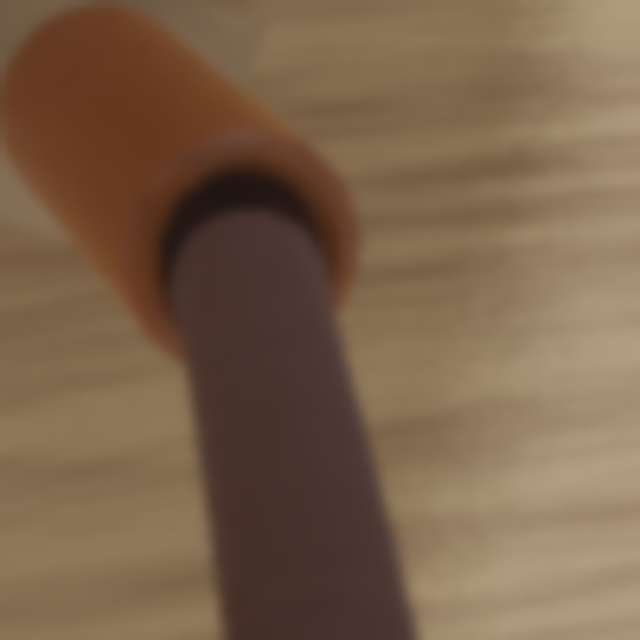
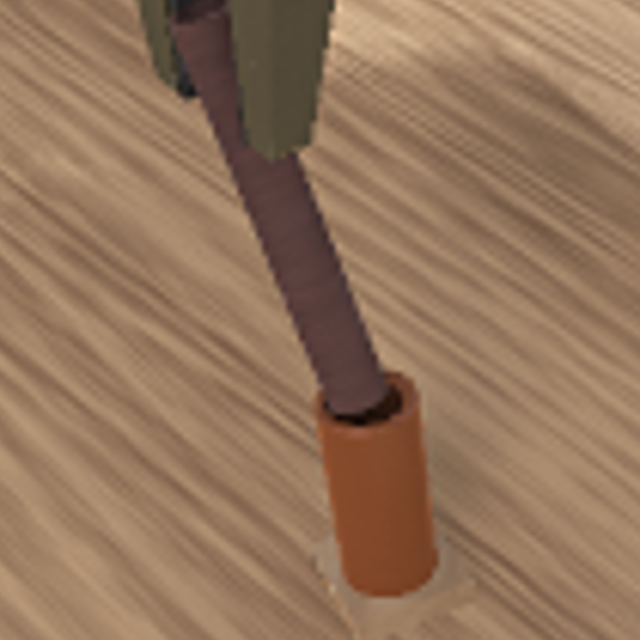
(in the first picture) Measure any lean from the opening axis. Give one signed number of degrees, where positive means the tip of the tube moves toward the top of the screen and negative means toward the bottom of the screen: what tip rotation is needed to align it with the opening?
-6
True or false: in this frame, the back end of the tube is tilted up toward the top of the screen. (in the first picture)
False
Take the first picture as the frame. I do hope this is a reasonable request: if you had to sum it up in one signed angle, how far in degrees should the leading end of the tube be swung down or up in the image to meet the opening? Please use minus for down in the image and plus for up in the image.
-6°
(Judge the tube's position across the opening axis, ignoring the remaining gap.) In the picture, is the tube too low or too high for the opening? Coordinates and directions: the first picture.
It's too low in the picture.
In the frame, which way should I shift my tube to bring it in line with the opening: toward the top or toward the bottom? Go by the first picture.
top
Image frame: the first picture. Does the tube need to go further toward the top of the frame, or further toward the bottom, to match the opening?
Further toward the top
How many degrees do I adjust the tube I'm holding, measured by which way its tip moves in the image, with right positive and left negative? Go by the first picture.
-12°
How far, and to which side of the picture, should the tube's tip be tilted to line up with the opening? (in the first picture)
12° to the left
